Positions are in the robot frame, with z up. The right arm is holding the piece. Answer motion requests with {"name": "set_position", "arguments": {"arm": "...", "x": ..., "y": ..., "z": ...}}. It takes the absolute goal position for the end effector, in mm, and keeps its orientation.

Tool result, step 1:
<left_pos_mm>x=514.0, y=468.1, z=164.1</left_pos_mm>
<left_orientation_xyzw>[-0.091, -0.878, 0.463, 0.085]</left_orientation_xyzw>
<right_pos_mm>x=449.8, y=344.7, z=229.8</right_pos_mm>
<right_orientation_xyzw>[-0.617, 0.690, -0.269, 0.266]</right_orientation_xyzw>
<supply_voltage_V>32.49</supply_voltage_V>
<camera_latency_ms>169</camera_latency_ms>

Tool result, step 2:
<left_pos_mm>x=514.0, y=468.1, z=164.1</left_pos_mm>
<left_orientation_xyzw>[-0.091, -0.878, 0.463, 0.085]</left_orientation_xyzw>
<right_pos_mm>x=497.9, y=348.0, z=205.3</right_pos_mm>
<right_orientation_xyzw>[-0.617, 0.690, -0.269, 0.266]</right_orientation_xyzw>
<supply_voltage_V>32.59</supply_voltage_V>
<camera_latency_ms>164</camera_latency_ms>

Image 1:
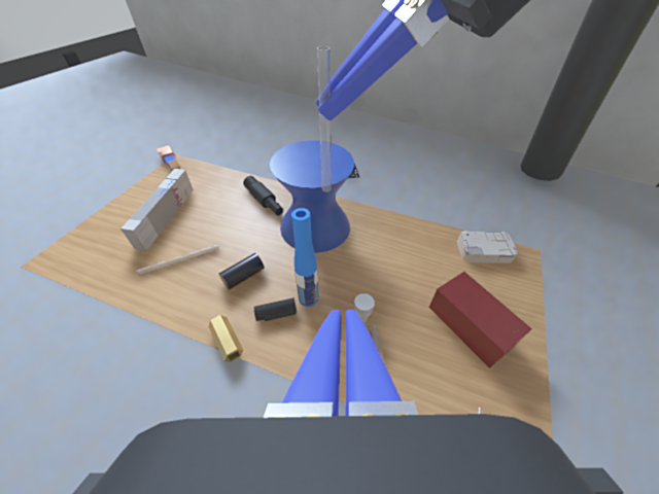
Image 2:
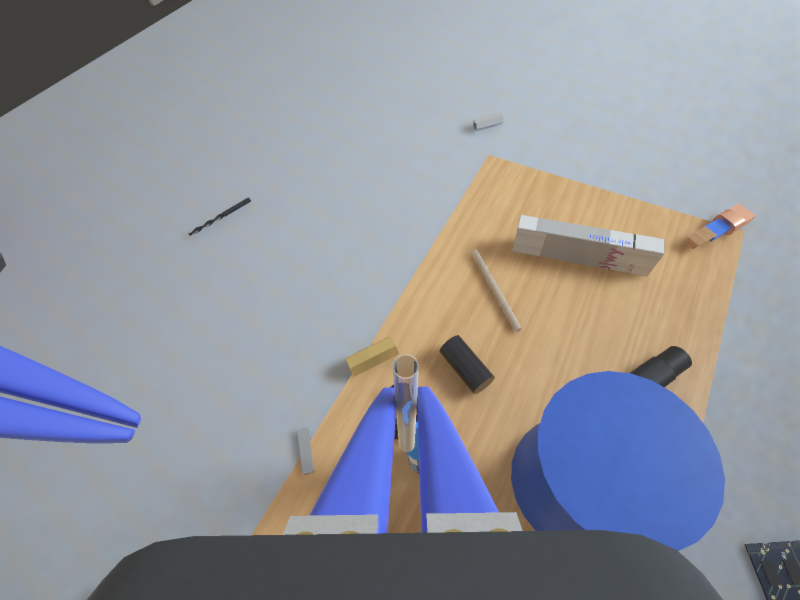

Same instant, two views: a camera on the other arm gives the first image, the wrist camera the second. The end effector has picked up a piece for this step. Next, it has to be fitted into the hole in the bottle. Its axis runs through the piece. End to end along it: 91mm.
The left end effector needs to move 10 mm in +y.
{"name": "set_position", "arguments": {"arm": "left", "x": 514.0, "y": 478.1, "z": 164.1}}
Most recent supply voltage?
32.59 V
